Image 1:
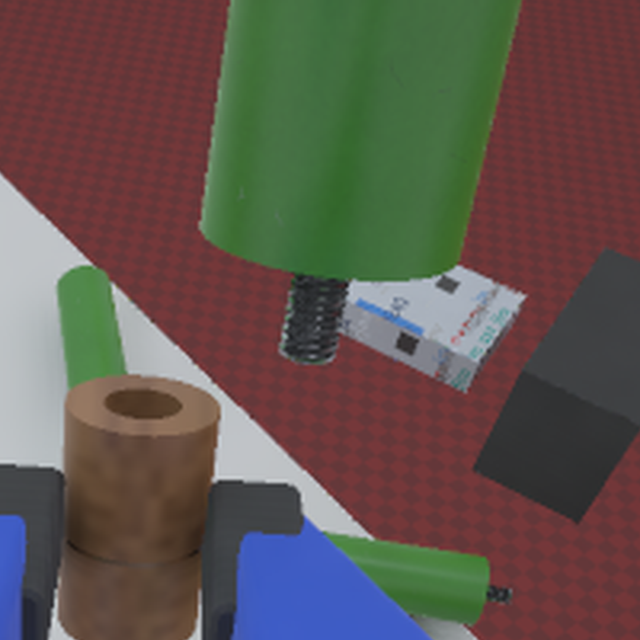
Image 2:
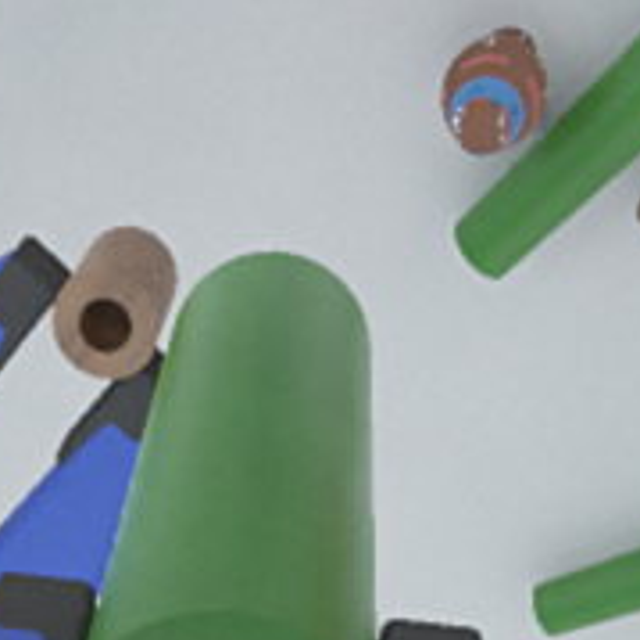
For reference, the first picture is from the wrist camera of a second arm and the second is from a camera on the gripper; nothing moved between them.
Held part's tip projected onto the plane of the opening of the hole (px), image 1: (306, 357)
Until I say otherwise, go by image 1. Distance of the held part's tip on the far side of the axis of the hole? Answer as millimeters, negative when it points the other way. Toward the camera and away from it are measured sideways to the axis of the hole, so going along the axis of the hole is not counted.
+16.7
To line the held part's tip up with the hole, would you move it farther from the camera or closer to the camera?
Closer
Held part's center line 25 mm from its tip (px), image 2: (264, 396)
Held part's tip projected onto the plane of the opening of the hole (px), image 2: (273, 323)
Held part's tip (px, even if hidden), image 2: (273, 324)
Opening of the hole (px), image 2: (105, 325)
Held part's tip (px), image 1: (306, 355)
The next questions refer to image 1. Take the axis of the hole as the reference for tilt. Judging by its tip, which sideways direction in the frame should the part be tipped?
Right
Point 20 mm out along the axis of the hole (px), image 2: (79, 375)
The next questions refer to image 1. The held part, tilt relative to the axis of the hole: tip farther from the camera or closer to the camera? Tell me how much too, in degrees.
1° farther
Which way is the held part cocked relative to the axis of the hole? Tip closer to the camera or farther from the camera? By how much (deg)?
1° farther
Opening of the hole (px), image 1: (142, 403)
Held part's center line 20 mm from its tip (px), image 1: (344, 153)
